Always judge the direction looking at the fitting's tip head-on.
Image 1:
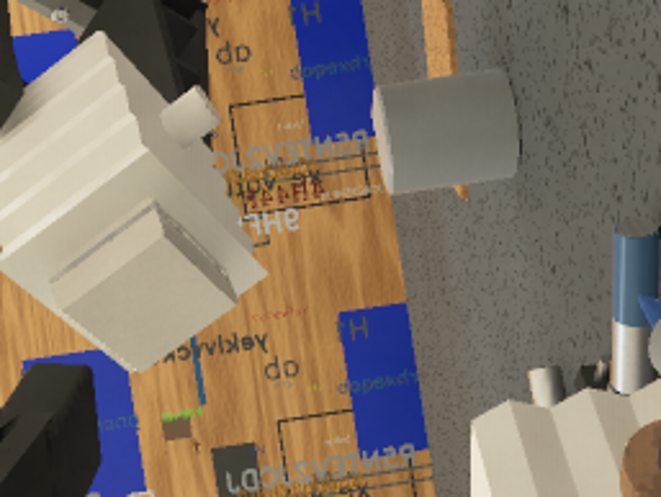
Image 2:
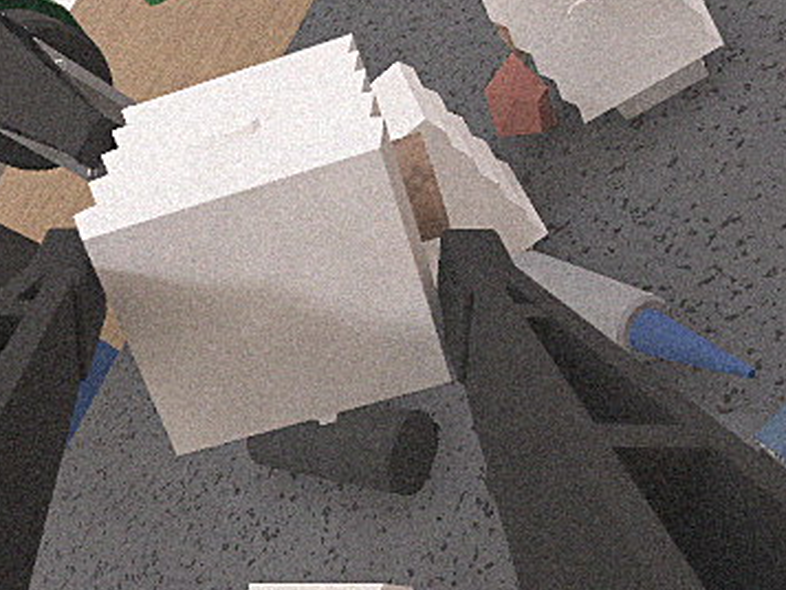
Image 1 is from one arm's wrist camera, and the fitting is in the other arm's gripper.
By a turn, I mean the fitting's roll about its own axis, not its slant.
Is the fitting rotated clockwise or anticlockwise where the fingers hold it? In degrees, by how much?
clockwise, 19°

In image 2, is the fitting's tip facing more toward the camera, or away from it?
away

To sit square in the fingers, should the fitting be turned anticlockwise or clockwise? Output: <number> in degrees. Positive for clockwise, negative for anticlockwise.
-19
